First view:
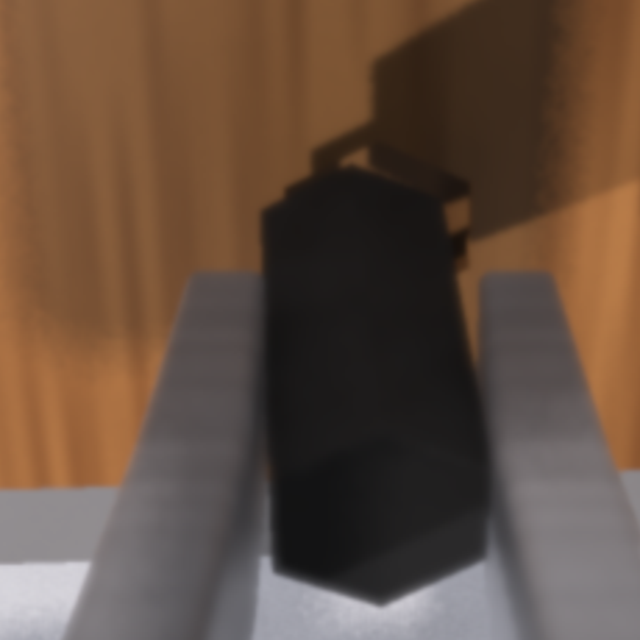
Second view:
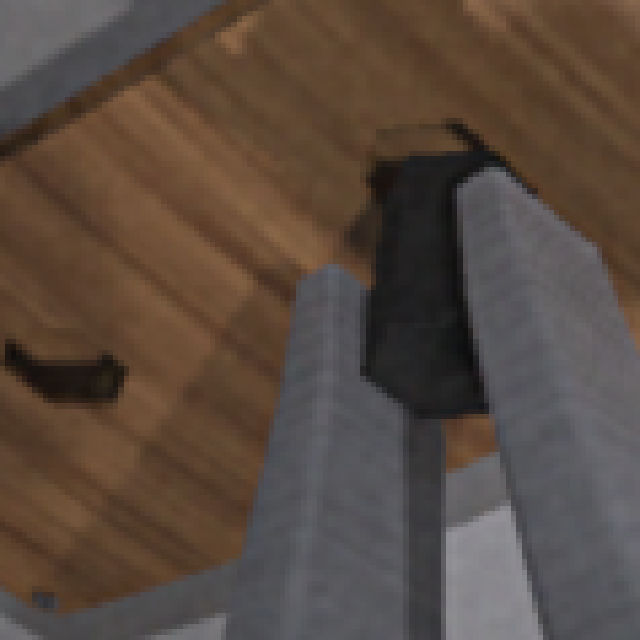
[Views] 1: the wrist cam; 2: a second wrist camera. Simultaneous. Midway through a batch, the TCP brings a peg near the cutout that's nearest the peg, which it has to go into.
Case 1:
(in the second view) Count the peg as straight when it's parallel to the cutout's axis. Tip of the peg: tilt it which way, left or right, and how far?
3° to the left
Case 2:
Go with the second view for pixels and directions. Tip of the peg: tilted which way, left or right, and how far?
3° to the right
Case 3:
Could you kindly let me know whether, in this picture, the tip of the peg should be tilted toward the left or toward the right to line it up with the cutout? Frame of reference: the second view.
The tip should be tilted toward the left.
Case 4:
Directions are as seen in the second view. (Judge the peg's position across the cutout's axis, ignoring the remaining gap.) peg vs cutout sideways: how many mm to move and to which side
3.2 mm, left
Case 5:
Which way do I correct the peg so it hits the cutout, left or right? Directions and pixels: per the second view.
left
